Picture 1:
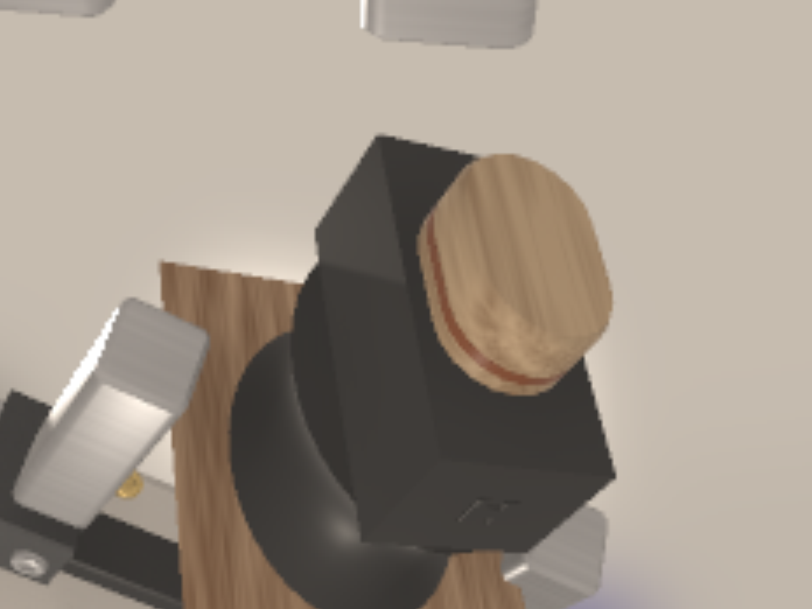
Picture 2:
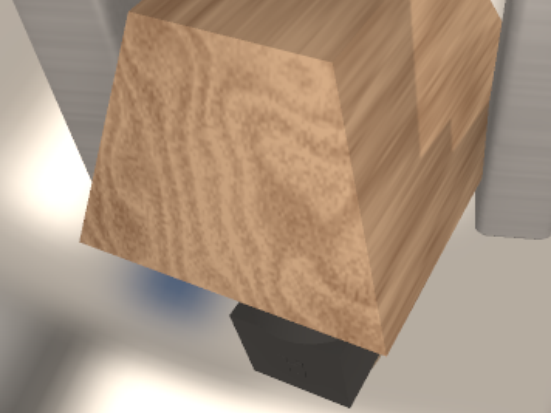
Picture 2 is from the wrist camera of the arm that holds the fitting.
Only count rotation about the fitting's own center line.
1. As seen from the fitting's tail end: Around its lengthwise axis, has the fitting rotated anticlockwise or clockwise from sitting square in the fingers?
clockwise
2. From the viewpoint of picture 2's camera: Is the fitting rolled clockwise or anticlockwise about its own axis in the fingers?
clockwise
